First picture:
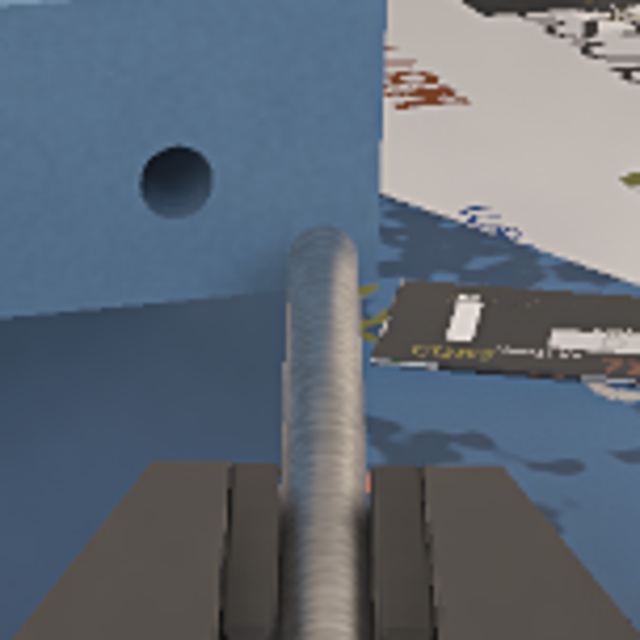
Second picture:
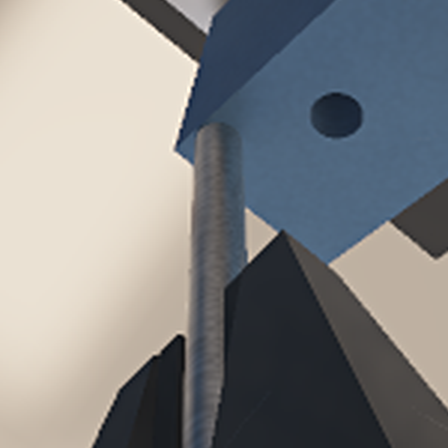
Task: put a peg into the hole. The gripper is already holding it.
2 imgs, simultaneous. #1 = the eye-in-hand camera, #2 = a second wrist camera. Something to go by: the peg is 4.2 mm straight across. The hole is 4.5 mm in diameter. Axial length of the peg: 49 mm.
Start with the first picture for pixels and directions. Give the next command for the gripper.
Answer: Swing the peg's tail end 15.1° to the right and 2.5° toward the top of the picture, pivoting on its leading end. Shift the peg 9.1 mm to the left and 5.1 mm toward the top of the picture. Then push it straight in.

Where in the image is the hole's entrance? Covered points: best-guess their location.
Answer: (176, 183)

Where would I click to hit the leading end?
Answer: (323, 257)

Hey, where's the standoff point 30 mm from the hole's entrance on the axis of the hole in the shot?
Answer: (304, 387)

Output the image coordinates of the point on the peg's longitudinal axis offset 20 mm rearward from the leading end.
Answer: (324, 407)

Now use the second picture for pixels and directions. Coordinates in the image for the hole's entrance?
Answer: (336, 116)

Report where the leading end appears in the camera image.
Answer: (218, 145)

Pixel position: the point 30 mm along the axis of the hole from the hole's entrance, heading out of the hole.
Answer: (299, 366)

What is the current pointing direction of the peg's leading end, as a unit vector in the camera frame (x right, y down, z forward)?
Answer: [0.07, -0.55, 0.83]

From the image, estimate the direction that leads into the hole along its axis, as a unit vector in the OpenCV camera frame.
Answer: [0.20, -0.71, 0.67]

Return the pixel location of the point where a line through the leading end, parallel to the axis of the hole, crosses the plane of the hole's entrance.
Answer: (219, 140)

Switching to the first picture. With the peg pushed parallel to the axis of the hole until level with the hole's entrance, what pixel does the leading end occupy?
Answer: (320, 253)

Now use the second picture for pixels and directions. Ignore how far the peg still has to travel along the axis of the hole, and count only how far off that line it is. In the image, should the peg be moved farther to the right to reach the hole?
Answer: Yes

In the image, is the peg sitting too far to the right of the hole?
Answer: No
